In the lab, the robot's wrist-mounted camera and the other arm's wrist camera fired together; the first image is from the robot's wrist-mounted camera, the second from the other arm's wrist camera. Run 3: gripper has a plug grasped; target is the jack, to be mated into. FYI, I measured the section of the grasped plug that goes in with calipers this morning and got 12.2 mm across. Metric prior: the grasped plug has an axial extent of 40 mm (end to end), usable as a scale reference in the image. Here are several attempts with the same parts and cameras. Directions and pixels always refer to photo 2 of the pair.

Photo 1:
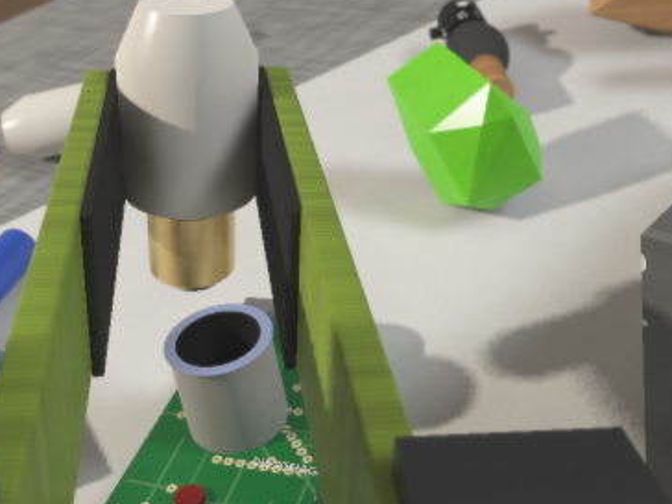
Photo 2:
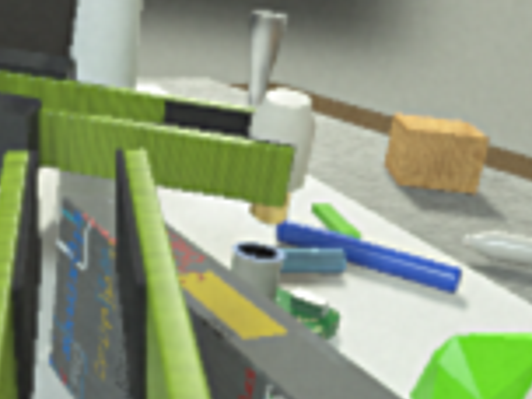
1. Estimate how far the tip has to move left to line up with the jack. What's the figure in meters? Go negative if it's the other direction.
0.0012

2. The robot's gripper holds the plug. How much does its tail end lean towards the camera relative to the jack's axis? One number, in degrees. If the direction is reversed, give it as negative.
11.7
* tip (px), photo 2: (267, 218)

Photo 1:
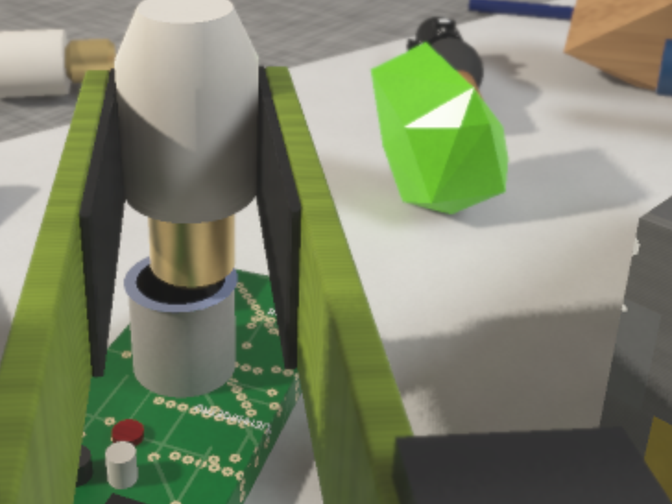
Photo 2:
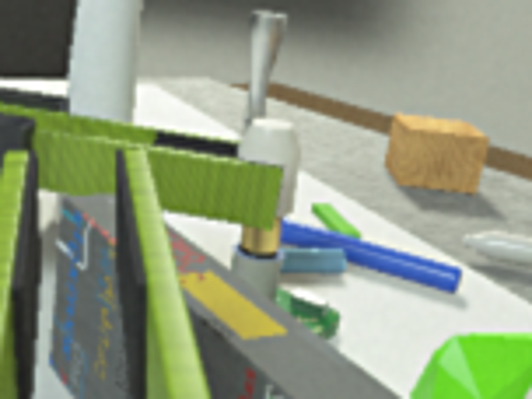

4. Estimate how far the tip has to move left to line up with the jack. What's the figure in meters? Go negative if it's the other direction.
0.0002
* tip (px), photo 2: (259, 250)

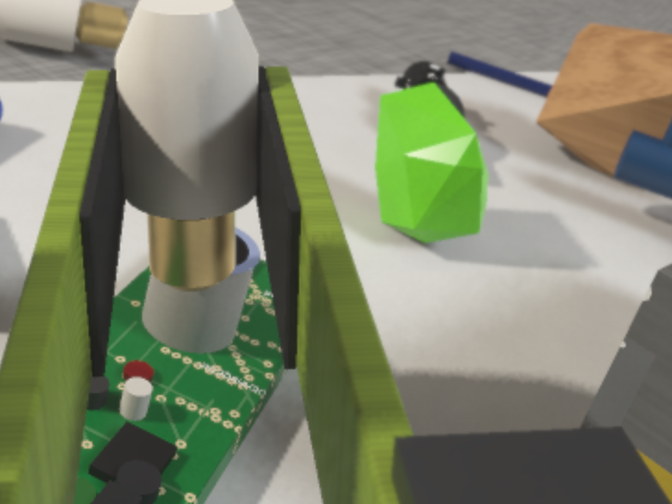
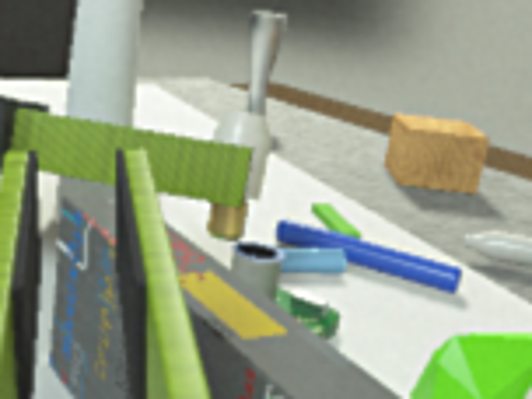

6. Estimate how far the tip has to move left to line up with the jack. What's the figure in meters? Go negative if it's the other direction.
-0.0112

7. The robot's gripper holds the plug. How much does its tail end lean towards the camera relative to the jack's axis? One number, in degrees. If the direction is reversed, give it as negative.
-13.2
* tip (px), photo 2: (223, 238)

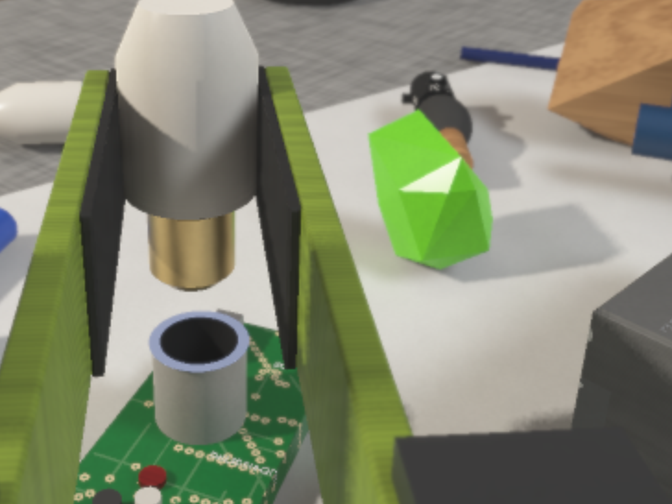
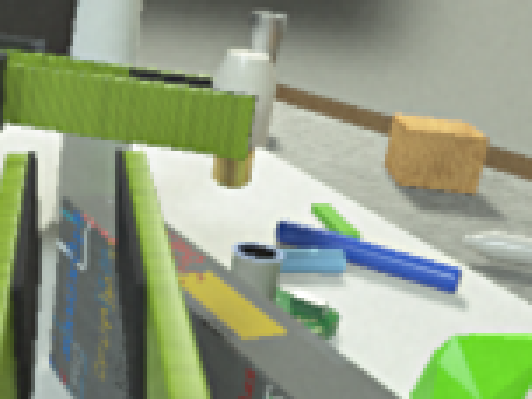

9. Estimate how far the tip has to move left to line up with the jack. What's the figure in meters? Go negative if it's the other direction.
-0.0115

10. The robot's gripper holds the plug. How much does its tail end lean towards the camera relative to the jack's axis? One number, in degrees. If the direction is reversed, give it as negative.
0.0
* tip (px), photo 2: (230, 184)
